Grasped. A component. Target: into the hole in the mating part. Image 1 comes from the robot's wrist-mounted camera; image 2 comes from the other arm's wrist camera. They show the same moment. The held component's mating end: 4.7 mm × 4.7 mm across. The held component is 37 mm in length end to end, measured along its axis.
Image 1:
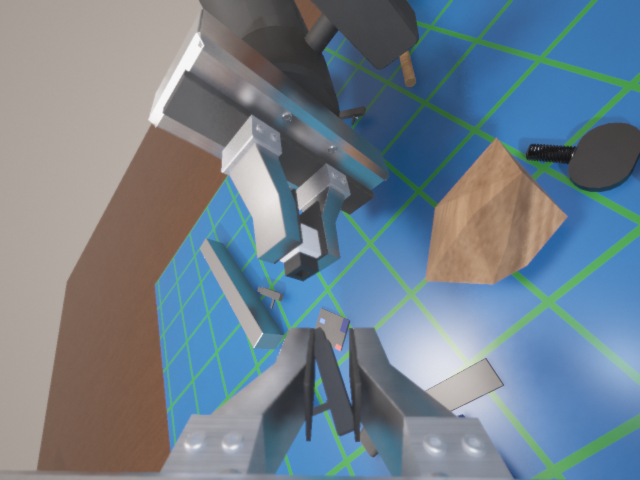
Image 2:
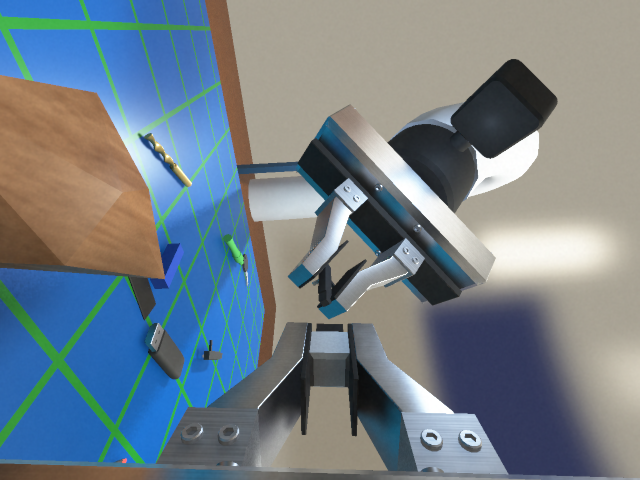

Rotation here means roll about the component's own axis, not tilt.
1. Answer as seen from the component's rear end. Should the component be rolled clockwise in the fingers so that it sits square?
Yes
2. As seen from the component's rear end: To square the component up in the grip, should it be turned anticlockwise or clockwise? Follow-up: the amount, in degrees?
16° clockwise
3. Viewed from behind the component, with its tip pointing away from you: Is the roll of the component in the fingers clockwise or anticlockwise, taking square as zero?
Anticlockwise
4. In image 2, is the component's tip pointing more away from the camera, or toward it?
Toward
